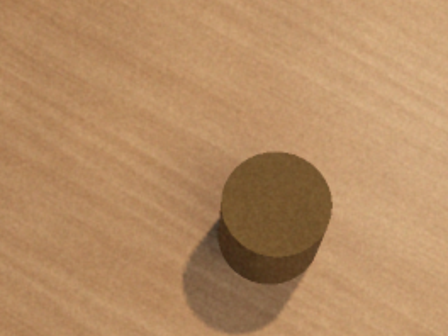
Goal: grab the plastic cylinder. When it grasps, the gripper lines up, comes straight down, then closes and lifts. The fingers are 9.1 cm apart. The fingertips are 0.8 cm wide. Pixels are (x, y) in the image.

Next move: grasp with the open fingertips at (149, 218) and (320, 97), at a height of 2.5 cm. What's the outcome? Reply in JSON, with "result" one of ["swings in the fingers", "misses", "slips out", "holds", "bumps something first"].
{"result": "misses"}
